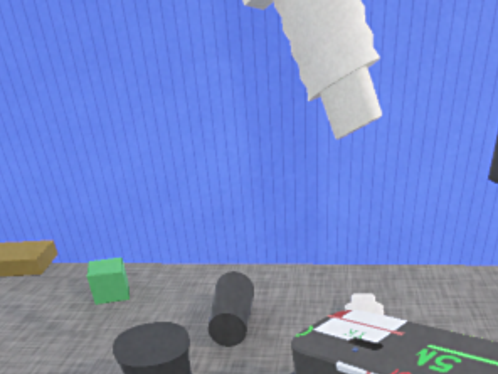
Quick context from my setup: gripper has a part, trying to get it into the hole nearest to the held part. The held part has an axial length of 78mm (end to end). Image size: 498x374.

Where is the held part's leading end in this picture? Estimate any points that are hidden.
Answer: [358, 128]
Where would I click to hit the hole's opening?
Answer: [365, 343]
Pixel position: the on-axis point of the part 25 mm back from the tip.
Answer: [323, 22]
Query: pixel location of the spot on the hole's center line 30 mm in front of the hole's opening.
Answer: [360, 254]
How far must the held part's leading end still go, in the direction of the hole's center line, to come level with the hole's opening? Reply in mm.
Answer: 63.5 mm
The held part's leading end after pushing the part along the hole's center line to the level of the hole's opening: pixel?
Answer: [368, 345]
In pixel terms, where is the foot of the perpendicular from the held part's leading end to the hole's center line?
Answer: [354, 128]
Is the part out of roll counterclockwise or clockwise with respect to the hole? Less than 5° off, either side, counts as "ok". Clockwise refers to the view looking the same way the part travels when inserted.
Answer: Counterclockwise
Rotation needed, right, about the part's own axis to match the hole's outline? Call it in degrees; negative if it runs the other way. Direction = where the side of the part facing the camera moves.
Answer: -18
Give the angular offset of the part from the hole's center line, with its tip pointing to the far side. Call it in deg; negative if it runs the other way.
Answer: -11
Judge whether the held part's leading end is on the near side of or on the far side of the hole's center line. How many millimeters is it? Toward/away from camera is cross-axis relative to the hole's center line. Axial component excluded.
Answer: Near side, 1.2 mm
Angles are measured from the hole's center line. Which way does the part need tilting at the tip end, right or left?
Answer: Left
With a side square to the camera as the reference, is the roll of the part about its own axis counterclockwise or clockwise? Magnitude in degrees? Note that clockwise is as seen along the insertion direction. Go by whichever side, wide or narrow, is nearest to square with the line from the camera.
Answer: Clockwise, 19°
